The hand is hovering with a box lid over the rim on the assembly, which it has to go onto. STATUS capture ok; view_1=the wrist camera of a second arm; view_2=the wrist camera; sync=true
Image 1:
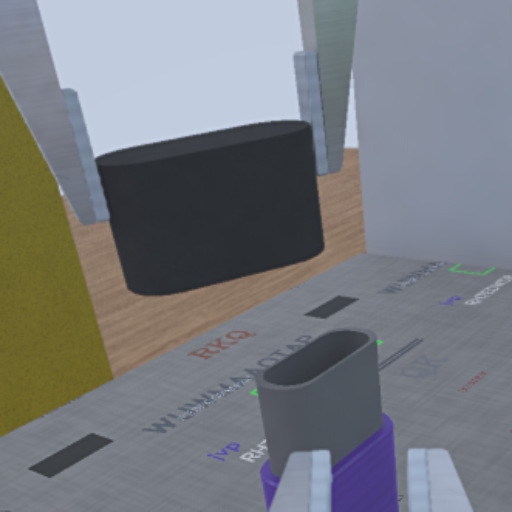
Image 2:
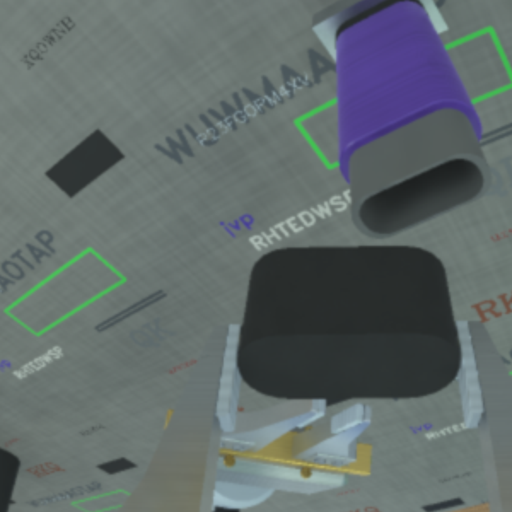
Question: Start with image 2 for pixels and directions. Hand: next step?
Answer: Twist the box lid 30° anticlockwise, as seen from its rear end. Move the box lid 18.0 mm to the right and 0.7 mm nearer to the camera. Then slide it straight on.
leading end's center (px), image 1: x=227, y=265
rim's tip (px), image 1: x=317, y=356
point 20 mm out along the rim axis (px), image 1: x=307, y=268
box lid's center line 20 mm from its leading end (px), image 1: x=206, y=157
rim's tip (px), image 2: x=420, y=197
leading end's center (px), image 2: x=348, y=280
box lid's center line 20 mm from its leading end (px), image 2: x=348, y=357
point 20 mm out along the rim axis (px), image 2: x=432, y=253
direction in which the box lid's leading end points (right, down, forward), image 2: [0.02, -0.79, 0.61]
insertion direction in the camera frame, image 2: [0.01, -0.79, 0.61]
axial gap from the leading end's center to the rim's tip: 25.0 mm
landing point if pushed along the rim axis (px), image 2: x=345, y=208
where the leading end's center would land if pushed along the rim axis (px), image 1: x=248, y=381
